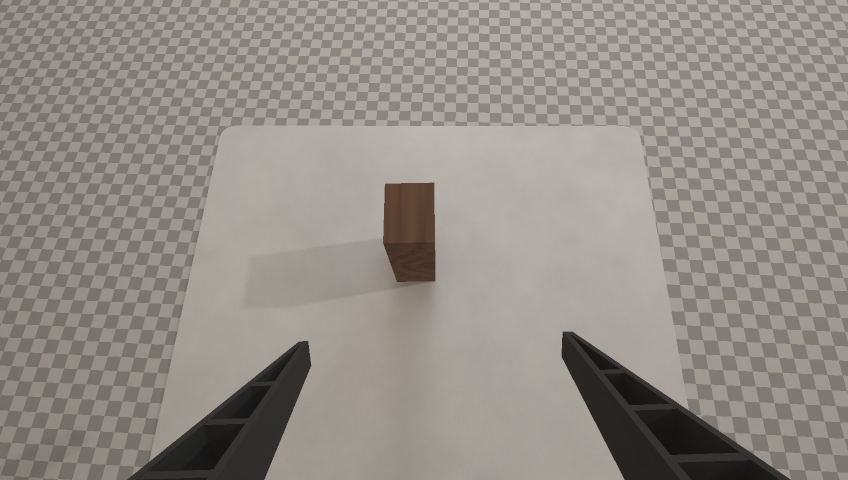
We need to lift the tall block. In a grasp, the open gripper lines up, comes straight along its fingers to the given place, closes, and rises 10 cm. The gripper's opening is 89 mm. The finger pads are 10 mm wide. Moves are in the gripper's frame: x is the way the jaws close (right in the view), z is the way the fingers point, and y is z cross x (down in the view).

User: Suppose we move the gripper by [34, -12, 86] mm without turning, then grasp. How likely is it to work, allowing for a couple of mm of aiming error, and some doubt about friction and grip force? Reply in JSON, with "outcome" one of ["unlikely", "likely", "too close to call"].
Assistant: {"outcome": "unlikely"}

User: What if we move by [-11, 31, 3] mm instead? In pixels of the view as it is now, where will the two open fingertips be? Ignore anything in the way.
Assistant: [292, 422] and [527, 414]

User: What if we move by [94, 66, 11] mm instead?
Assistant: [558, 473] and [773, 466]
